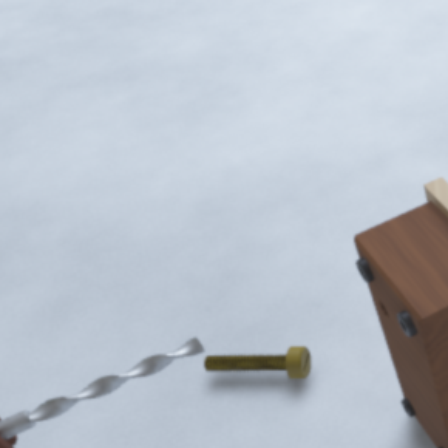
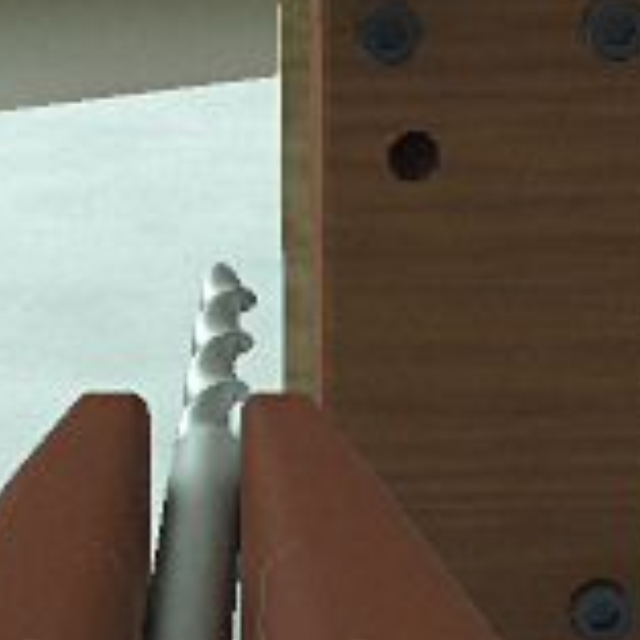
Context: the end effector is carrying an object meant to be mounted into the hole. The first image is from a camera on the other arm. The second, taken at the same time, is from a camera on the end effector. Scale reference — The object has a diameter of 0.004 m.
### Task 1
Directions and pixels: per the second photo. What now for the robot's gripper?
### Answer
Swing the object's tail end 3 deg right, pivoting on its leading end. Shift the object 16.4 mm right and 1.5 mm up in the image. Then push it straight in.
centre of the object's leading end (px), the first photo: [201, 343]
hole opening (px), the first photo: [383, 309]
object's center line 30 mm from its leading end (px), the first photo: [55, 407]
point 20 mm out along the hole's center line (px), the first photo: [300, 350]
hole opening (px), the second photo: [414, 156]
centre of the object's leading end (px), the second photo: [229, 286]
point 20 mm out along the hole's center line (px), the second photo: [440, 210]
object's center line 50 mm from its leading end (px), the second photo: [195, 571]
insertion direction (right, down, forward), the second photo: [0.00, -0.22, 0.98]
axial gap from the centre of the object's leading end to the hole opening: 36.8 mm
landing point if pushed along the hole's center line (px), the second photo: [222, 174]
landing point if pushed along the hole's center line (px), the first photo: [353, 272]
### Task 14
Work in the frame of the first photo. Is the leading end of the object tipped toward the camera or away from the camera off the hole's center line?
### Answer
toward
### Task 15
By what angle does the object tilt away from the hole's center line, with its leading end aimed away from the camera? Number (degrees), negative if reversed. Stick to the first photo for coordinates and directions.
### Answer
-2
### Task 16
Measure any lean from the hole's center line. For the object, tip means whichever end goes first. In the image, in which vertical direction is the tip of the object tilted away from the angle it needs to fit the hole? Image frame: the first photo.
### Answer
Down
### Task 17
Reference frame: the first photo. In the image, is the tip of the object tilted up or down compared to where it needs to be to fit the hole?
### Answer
down
